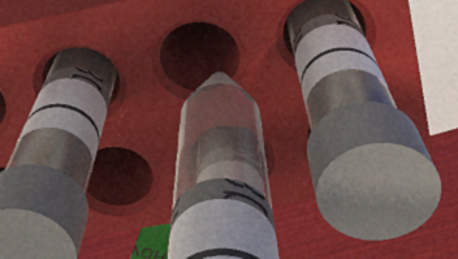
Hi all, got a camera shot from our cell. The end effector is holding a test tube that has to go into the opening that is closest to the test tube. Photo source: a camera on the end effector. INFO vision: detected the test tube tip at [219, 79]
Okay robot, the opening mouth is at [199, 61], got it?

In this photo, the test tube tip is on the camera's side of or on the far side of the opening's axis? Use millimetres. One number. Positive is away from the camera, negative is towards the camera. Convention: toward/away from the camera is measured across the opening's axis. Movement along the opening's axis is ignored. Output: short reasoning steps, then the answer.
Tip at [219, 79], opening at [199, 61]
Gap along the axis ≈ 7.5 mm
Pushed straight in, it lands at [219, 62]
Its miss has a component of 0.1 px away from the camera
Scale that way ≈ 3.36 px/mm
Offset = 0.1 / 3.36 = 0.0 mm
=> 0.0

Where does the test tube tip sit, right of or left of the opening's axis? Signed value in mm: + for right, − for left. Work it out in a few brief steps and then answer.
Tip at [219, 79], opening at [199, 61]
Gap along the axis ≈ 7.5 mm
Pushed straight in, it lands at [219, 62]
Its miss has a component of 19.9 px right
Scale that way ≈ 3.91 px/mm
Offset = 19.9 / 3.91 = 5.1 mm
=> 5.1

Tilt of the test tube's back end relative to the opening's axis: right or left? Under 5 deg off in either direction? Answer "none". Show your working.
Tip at [219, 79]
30 mm back along its center line: [221, 163]
If it were straight, that would be at [220, 171]
The difference has a component of 0.3 px right
At about 5.12 px/mm, that's 0.3 / 5.12 = 0.1 mm
Its back end leans asin(0.1 / 30) = 0° that way
=> none

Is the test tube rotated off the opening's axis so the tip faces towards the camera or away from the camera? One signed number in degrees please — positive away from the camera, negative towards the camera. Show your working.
If it were straight, the test tube would be seen about 35° from end-on
It's seen about 31° from end-on
Its back end leans 35 - 31 = 4° towards the camera, so its tip points away from the camera
=> 4

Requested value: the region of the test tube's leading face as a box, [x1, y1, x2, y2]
[210, 71, 228, 87]

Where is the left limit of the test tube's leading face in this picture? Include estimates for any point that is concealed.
[210, 79]
